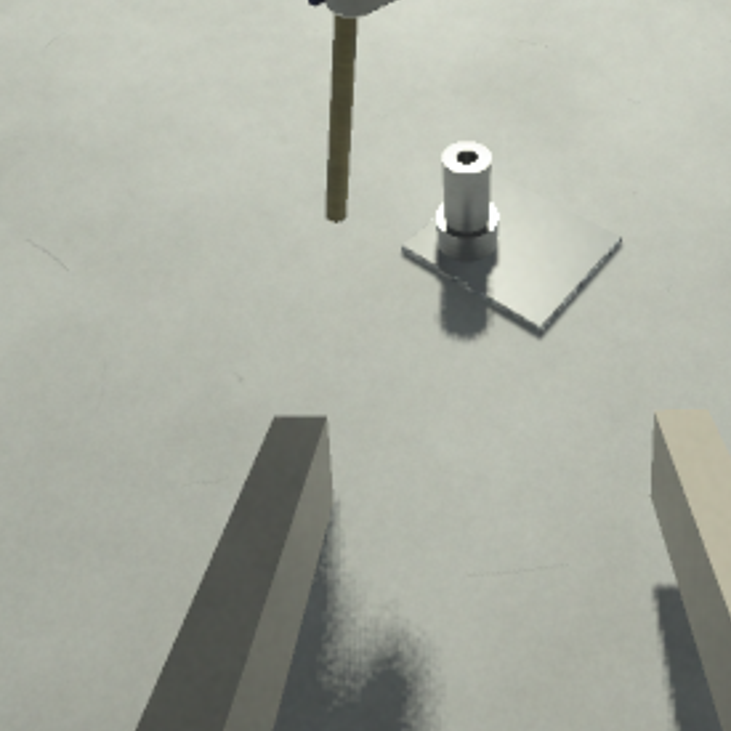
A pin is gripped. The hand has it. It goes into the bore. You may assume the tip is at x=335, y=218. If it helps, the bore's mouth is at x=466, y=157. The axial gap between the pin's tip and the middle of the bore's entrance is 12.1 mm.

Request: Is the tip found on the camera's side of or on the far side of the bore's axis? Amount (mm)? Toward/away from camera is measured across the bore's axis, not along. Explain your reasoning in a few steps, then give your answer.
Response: Tip at x=335, y=218, bore at x=466, y=157
Gap along the axis ≈ 12.1 mm
Pushed straight in, it lands at x=342, y=261
Its miss has a component of 94.8 px towards the camera
Scale that way ≈ 3.15 px/mm
Offset = 94.8 / 3.15 = 30.1 mm
Answer: 30.1 mm to the camera's side

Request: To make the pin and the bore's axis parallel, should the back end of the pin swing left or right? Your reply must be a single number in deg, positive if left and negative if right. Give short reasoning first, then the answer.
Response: Tip at x=335, y=218
30 mm back along its center line: x=343, y=69
If it were straight, that would be at x=316, y=90
The difference has a component of 25.0 px right
At about 5.86 px/mm, that's 25.0 / 5.86 = 4.3 mm
Its back end leans asin(4.3 / 30) = 8° that way, so its tip points left
Answer: 8

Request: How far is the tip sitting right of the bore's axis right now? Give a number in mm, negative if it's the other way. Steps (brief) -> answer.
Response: Tip at x=335, y=218, bore at x=466, y=157
Gap along the axis ≈ 12.1 mm
Pushed straight in, it lands at x=342, y=261
Its miss has a component of 130.9 px left
Scale that way ≈ 4.62 px/mm
Offset = 130.9 / 4.62 = 28.3 mm
Answer: -28.3

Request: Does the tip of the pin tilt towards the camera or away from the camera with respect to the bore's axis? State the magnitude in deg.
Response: 15° towards
